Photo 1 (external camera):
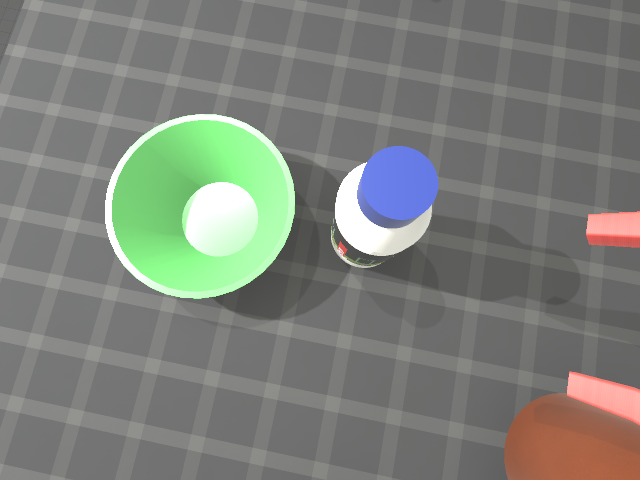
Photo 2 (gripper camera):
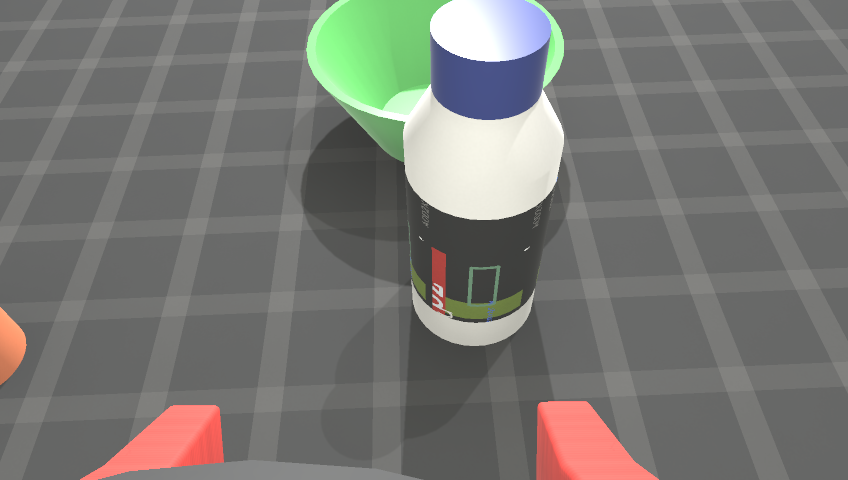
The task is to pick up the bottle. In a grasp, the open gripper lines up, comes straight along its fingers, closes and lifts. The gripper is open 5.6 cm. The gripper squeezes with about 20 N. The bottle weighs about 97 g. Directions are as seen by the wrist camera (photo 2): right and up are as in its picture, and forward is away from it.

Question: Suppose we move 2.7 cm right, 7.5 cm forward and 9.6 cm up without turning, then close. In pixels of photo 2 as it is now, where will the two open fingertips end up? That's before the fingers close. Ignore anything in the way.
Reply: (393, 42) and (583, 39)

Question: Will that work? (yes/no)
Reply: yes

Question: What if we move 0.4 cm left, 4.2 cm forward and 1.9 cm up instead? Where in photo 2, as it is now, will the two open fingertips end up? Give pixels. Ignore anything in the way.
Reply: (261, 313) and (491, 310)

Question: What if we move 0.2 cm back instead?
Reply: (219, 451) and (538, 448)
